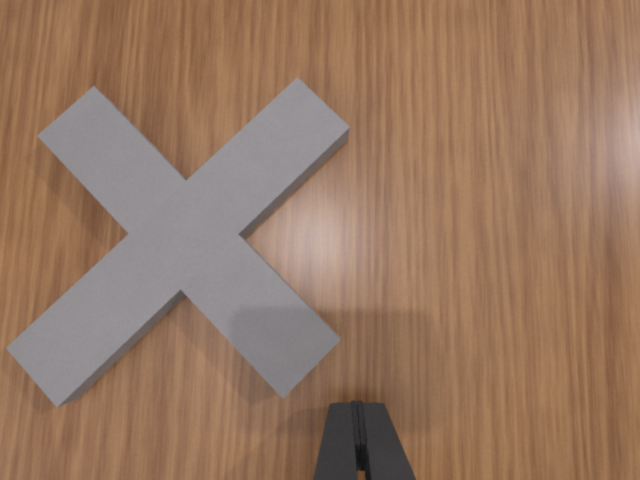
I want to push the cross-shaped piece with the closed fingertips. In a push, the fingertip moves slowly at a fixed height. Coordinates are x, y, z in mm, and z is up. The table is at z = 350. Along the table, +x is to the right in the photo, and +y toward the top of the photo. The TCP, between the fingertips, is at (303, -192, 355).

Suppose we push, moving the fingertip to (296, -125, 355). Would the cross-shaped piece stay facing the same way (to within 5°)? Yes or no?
No
